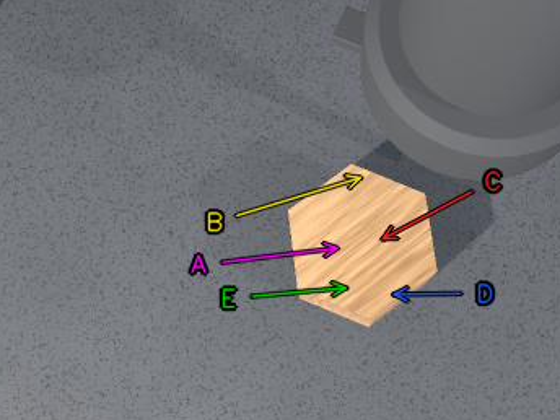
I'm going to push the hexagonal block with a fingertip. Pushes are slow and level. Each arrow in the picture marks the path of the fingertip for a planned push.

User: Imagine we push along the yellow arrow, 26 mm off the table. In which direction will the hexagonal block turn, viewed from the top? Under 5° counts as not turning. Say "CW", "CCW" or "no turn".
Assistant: CW
